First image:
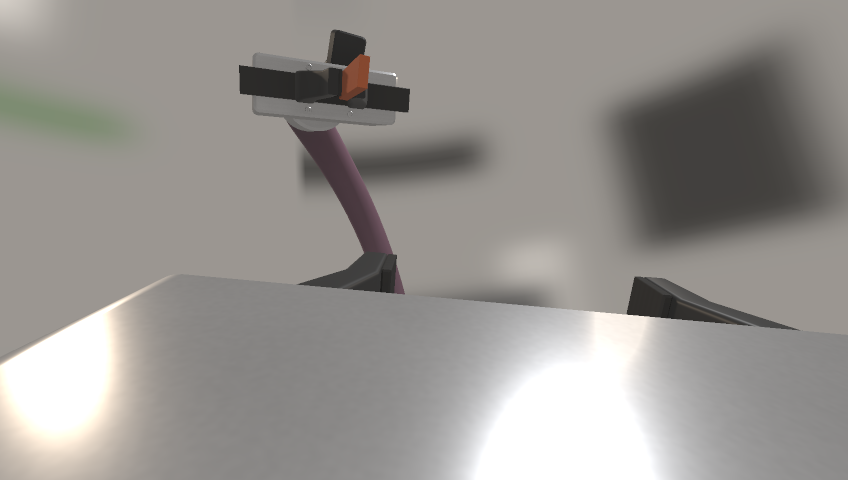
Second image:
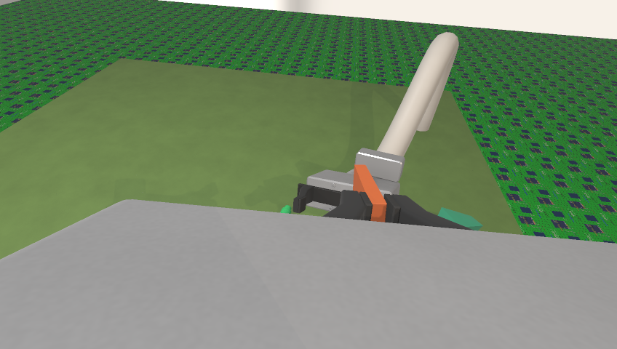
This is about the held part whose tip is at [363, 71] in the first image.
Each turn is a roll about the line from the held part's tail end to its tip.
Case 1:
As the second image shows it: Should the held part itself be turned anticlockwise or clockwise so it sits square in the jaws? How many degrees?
Clockwise, 4 degrees
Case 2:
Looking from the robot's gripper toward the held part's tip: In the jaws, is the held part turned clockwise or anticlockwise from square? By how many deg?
Anticlockwise, 4 degrees
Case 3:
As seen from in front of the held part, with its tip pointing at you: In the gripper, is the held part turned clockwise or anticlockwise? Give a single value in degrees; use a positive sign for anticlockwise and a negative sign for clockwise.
-4
